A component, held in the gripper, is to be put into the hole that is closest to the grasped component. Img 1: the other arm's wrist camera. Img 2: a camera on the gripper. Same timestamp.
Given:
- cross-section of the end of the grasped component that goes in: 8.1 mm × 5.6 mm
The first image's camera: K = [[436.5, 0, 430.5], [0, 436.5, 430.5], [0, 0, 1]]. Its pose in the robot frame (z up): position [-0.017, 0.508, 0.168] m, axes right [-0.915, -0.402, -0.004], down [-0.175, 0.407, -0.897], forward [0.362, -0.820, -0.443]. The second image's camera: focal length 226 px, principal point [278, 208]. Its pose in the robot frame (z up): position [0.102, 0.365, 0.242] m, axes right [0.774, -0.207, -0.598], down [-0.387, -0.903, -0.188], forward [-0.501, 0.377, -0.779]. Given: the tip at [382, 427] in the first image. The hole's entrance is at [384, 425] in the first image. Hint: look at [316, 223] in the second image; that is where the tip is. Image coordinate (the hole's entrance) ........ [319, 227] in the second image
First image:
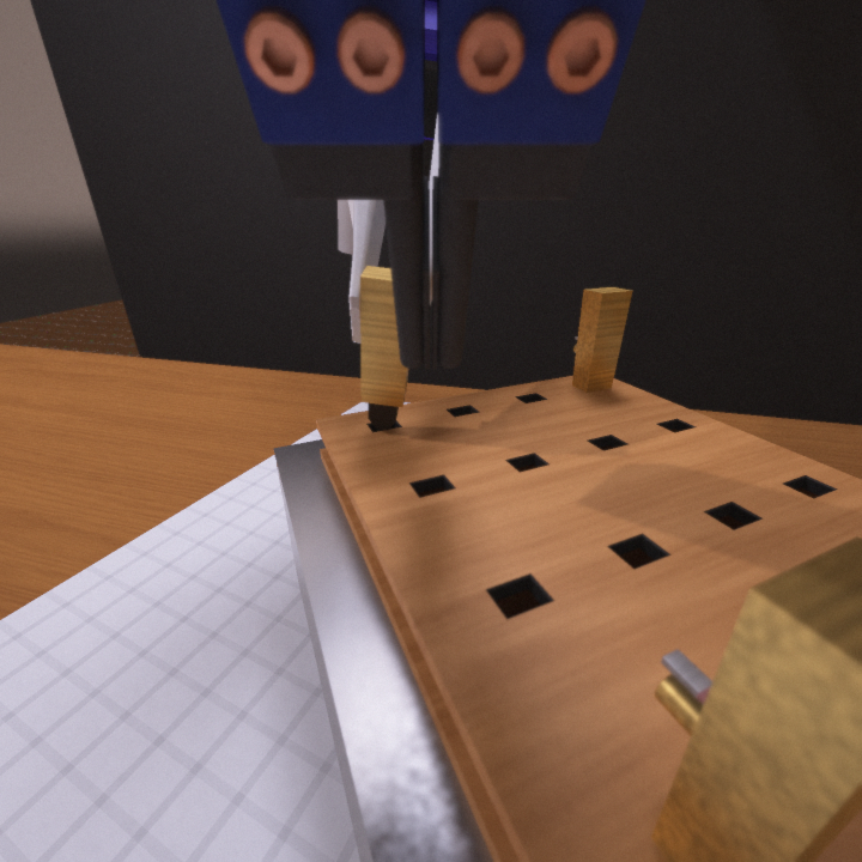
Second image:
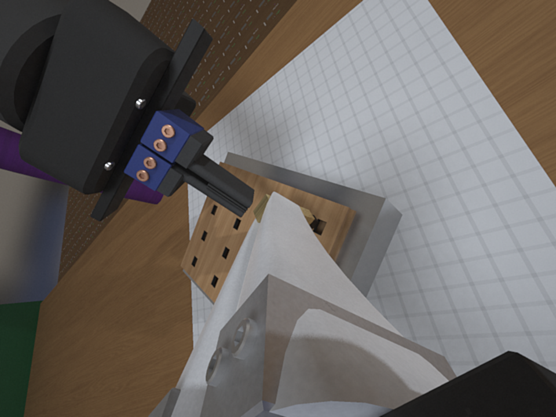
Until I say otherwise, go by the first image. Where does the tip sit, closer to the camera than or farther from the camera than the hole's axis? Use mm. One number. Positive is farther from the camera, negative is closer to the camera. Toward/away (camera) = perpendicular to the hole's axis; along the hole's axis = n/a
-2

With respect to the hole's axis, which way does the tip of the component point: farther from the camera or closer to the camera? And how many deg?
11° farther

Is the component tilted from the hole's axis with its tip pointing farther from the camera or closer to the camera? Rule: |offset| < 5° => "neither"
farther

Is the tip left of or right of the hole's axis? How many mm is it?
0 mm

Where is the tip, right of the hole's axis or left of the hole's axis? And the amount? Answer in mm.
0 mm

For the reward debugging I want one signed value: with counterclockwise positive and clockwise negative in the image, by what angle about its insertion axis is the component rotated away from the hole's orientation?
-27°

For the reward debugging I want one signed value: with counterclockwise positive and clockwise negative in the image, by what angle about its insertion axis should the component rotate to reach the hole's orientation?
27°

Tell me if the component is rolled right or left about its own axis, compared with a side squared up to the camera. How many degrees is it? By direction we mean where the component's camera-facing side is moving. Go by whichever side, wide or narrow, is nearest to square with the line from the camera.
7° left
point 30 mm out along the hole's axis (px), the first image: [378, 326]
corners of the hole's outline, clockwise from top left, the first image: [367, 423], [394, 419], [400, 426], [373, 431]
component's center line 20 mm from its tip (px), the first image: [385, 368]
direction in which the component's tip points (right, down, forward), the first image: [-0.11, 0.80, 0.59]
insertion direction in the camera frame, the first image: [0.00, 0.90, 0.44]
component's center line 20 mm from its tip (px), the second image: [295, 217]
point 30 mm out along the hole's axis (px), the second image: [294, 220]
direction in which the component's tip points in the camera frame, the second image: [0.74, 0.22, 0.63]
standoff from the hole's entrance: 1 mm
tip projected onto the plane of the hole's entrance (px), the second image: [317, 224]
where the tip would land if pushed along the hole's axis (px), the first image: [382, 428]

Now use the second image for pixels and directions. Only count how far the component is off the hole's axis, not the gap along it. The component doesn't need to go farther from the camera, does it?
No, it doesn't.

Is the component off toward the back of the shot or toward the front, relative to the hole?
Toward the back
